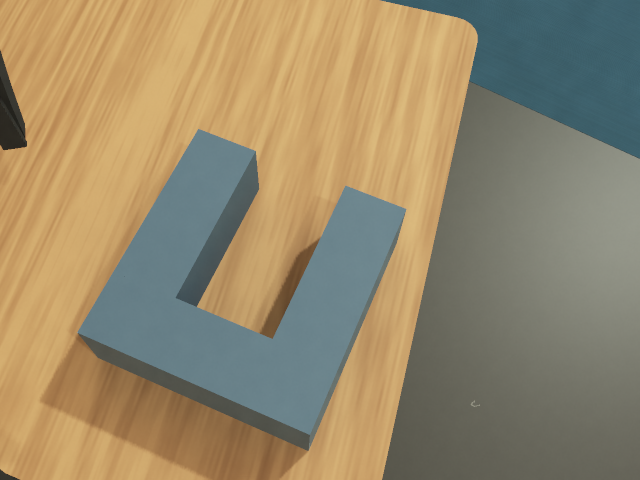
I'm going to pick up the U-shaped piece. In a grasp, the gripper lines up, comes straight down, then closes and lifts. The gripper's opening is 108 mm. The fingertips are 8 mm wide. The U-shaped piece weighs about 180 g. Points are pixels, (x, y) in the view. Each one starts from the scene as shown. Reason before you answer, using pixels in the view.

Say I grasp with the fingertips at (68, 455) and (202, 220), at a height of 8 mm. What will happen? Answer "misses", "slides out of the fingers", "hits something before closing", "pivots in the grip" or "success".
Way in: a finger hits the U-shaped piece at (190, 186).
Answer: hits something before closing

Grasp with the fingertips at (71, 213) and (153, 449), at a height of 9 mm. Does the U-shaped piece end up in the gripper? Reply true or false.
Way in: clear.
The fingers overlap it by 23 mm from their tips.
They only catch its edge, so the first finger pushes it aside.
Answer: false
